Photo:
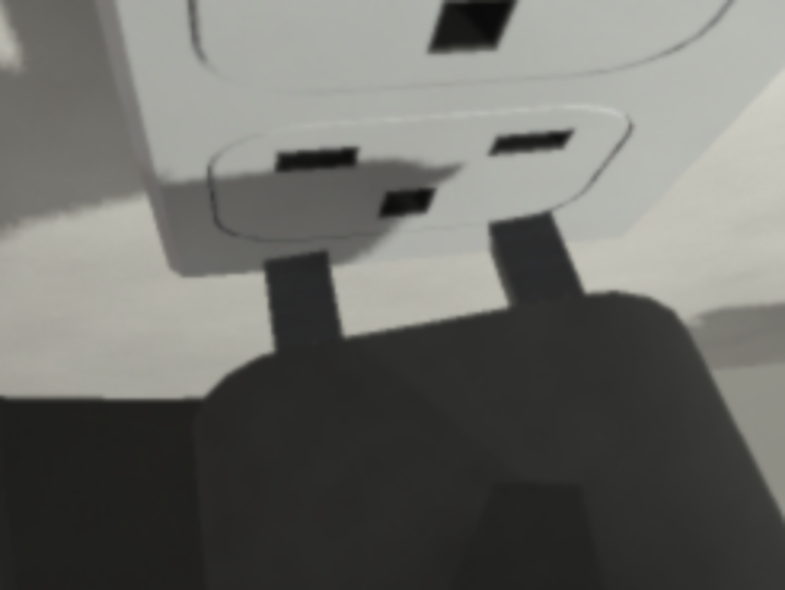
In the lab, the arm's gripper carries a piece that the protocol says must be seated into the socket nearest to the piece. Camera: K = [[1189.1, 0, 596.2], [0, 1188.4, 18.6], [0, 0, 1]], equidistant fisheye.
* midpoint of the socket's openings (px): (414, 182)
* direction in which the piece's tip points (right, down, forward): [-0.29, -0.50, 0.81]
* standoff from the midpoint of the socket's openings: 15.1 mm

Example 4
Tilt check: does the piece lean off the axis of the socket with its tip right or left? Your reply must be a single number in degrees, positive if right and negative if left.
-5
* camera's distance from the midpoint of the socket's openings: 12.9 cm

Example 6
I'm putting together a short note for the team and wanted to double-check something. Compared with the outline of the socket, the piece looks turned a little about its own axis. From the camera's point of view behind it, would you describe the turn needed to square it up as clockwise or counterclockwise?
Clockwise

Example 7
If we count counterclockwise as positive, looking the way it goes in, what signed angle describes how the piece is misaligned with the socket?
6°
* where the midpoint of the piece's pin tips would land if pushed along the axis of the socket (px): (397, 177)
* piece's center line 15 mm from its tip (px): (447, 426)

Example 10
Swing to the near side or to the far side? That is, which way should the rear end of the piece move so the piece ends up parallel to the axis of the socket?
far side

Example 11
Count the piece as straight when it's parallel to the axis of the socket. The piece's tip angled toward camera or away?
away
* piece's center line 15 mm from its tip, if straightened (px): (440, 460)
